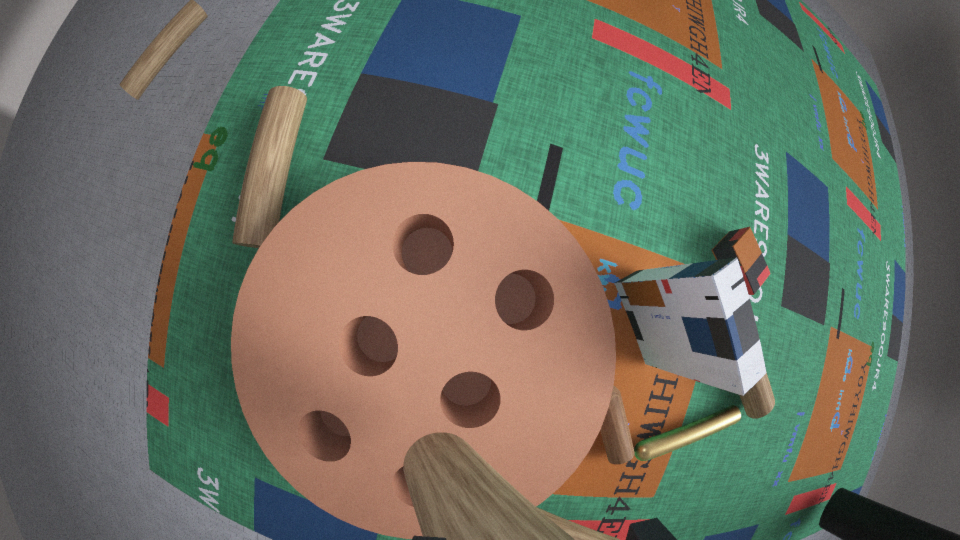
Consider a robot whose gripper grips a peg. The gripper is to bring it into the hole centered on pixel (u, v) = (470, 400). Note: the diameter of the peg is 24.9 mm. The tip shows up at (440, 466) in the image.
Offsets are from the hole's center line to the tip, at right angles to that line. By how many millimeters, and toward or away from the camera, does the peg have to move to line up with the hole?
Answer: 13 mm toward the camera.
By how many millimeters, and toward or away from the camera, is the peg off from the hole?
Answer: 13 mm away from the camera.
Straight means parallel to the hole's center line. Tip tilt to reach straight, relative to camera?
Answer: 7.1° toward the camera.
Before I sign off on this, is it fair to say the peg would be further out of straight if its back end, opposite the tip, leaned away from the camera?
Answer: No
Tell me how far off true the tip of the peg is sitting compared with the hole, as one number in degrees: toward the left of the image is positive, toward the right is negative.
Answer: 12.3°
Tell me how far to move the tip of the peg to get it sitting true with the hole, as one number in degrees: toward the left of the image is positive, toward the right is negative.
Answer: -12.3°
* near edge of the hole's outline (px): (468, 371)
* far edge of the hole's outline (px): (472, 428)
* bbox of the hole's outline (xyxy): [440, 371, 500, 428]
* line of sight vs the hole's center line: 18.2 deg
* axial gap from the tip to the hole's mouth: 32 mm
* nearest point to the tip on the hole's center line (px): (477, 429)
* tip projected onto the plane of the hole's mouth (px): (440, 431)
